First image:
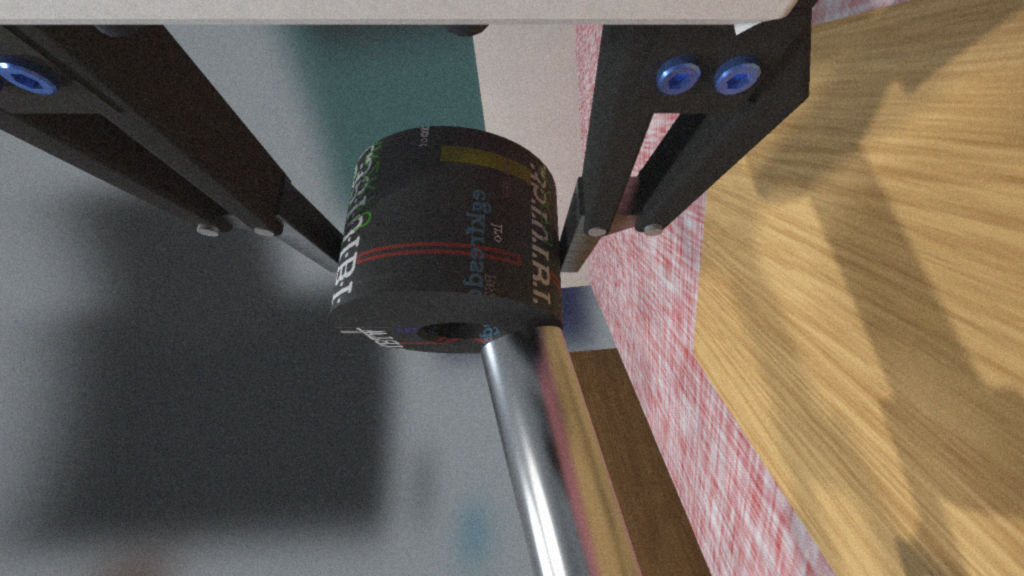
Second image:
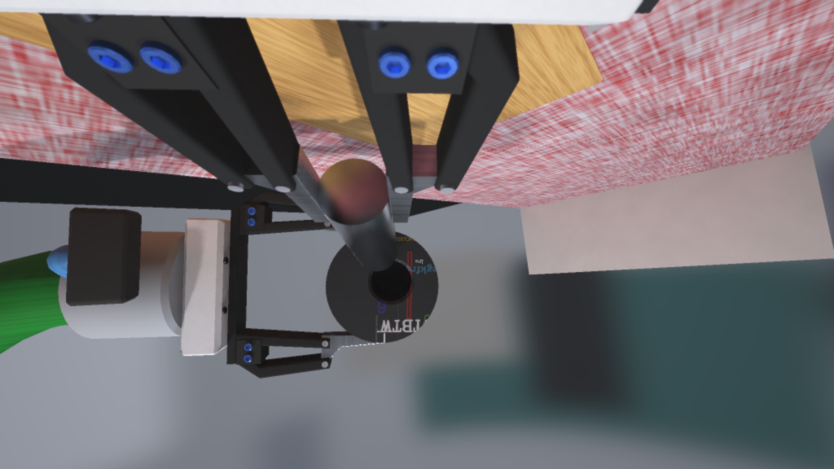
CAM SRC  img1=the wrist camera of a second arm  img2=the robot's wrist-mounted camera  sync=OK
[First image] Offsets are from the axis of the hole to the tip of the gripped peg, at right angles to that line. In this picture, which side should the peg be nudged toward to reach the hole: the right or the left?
It should be nudged toward the left.

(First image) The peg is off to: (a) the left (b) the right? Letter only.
b

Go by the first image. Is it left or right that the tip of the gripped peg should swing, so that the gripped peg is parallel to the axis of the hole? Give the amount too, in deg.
14.7° right

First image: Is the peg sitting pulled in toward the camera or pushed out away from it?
Pulled in toward the camera, 11.1 mm.

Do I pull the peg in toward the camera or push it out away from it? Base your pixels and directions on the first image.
Push it out away from the camera, 11.1 mm.

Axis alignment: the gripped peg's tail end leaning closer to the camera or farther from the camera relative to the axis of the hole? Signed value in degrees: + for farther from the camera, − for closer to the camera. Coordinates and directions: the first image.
-3.2

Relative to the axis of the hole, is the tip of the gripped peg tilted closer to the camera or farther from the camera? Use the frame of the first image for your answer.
farther
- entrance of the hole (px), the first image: (462, 334)
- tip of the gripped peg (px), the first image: (521, 342)
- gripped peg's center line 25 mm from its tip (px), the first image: (542, 418)
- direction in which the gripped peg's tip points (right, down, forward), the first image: [-0.26, -0.89, 0.39]
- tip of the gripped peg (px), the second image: (377, 250)
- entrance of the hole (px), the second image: (391, 281)
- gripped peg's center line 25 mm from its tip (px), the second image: (373, 241)
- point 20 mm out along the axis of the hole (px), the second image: (390, 285)
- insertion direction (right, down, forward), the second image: [-0.07, 0.03, 1.00]
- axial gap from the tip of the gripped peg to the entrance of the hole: 5.2 mm
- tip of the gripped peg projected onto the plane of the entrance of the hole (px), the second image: (377, 250)
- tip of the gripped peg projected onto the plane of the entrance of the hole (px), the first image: (521, 327)
